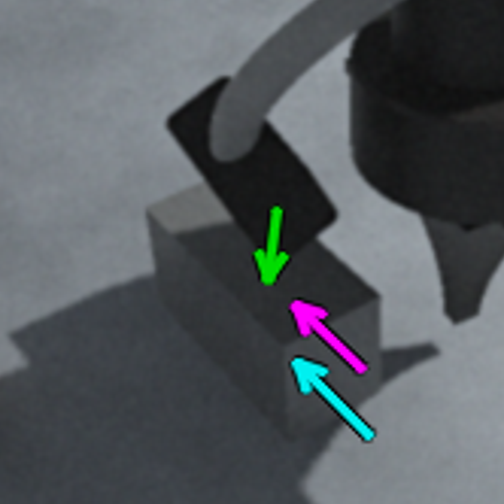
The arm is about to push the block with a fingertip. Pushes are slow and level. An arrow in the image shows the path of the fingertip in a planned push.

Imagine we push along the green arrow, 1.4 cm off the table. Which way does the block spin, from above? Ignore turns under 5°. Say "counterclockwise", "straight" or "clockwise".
counterclockwise
